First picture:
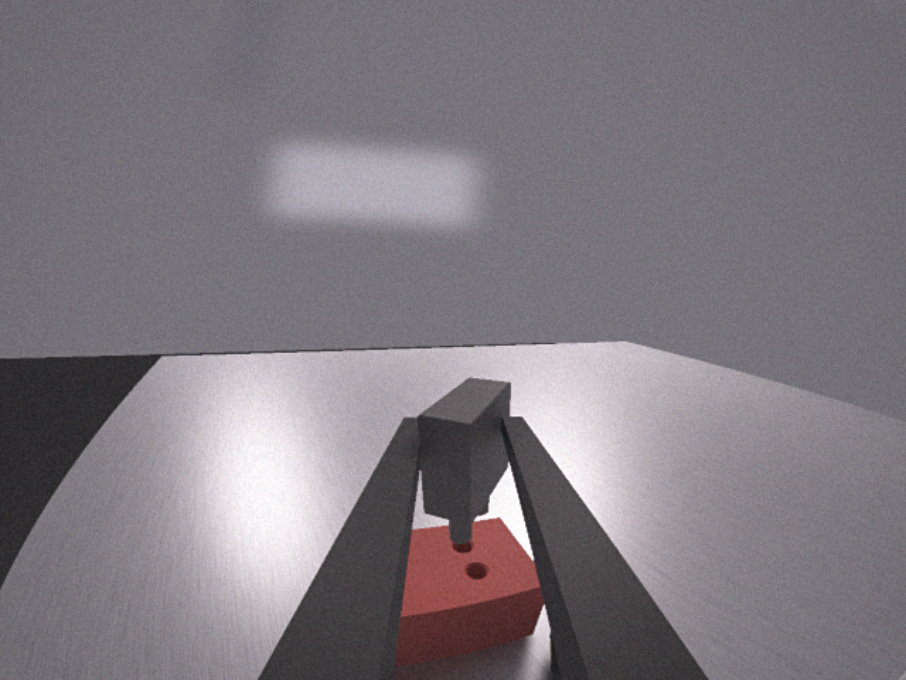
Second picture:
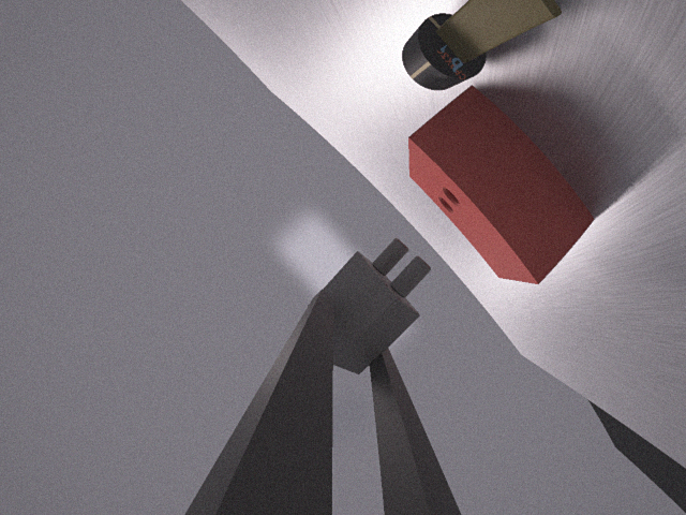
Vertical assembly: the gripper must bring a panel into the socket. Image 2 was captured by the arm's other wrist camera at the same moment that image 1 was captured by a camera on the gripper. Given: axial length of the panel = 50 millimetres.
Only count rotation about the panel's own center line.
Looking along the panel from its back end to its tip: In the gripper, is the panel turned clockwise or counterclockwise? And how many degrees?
Clockwise, 25.0 deg
